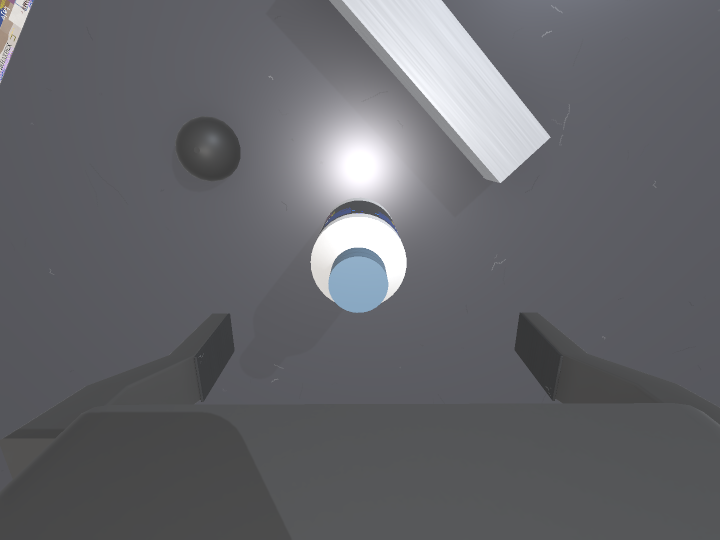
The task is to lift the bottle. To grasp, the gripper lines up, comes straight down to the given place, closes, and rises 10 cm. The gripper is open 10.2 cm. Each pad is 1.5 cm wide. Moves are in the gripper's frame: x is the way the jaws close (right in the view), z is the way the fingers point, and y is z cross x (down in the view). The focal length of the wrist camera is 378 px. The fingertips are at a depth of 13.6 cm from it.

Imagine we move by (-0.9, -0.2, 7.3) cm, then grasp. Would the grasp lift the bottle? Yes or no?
Yes
